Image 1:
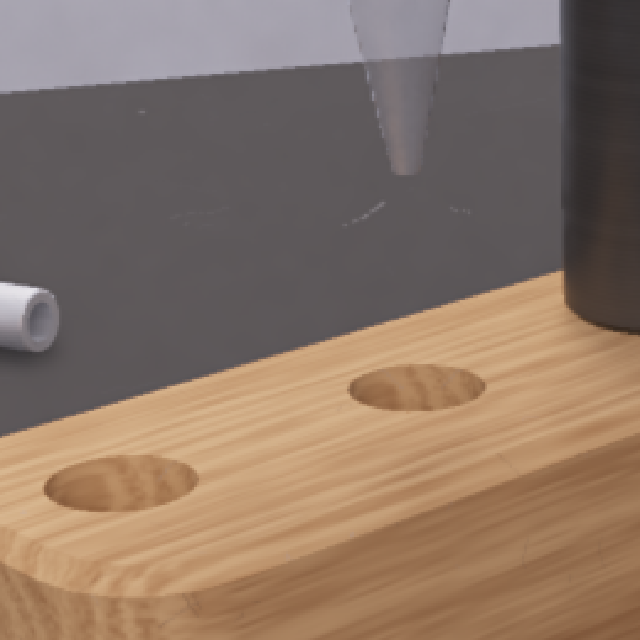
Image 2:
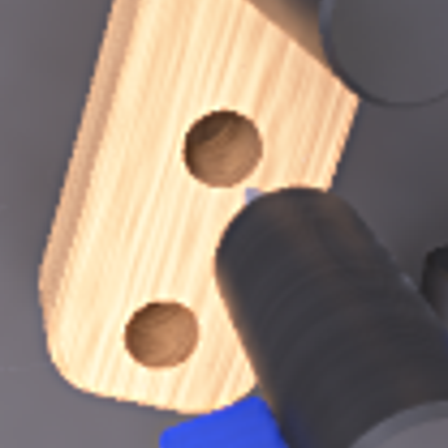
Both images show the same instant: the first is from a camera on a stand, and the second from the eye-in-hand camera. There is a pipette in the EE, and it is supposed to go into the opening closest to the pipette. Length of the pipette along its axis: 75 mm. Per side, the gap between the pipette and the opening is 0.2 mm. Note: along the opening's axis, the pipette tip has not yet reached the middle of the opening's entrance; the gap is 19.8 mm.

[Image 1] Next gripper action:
It's lined up and straight, so guide it straight in.
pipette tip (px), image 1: (406, 171)
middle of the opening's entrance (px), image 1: (417, 387)
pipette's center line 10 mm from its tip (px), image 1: (401, 56)
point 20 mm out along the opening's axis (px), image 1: (408, 169)
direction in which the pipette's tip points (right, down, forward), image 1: [-0.01, 0.91, 0.41]
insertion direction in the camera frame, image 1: [-0.02, 0.91, 0.41]
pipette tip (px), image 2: (251, 194)
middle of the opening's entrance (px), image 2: (222, 149)
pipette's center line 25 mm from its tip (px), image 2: (296, 268)
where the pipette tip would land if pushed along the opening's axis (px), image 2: (221, 149)
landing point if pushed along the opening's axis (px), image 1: (415, 387)
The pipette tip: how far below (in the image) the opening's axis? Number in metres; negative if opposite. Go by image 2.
0.000
